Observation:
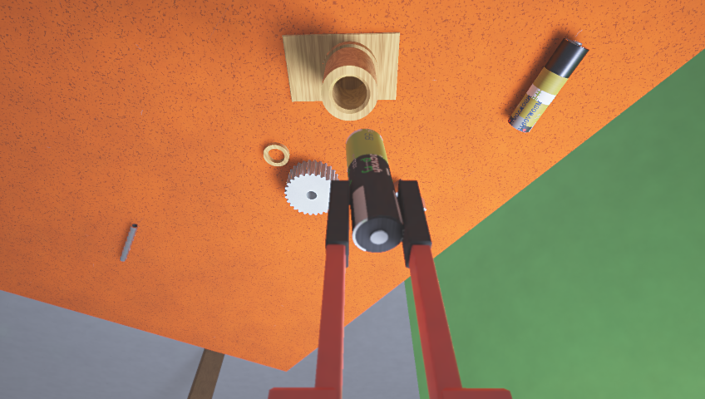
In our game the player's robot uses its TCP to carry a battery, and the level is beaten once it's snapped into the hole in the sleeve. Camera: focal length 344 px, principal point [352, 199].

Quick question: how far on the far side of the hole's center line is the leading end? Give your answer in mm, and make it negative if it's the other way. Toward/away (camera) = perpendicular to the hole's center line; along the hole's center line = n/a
+10.1

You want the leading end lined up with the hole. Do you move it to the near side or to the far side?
Near side

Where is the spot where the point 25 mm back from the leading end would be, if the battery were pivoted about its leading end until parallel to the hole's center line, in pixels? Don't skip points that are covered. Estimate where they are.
[365, 171]

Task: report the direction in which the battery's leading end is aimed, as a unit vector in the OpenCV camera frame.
[-0.06, -0.63, 0.77]

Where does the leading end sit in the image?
[364, 145]

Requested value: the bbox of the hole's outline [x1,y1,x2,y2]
[332, 77, 367, 110]

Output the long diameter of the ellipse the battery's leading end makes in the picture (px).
38

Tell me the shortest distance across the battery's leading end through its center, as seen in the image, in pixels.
33

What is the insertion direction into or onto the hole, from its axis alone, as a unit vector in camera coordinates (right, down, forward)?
[0.00, -0.64, 0.76]

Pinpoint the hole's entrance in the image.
[349, 94]

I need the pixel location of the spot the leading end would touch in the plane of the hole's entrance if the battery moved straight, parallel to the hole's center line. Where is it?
[362, 109]

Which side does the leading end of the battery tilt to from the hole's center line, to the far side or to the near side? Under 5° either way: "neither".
neither

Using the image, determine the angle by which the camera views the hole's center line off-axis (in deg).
23

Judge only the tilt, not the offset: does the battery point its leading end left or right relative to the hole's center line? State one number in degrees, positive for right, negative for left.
-3

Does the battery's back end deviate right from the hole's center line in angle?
Yes
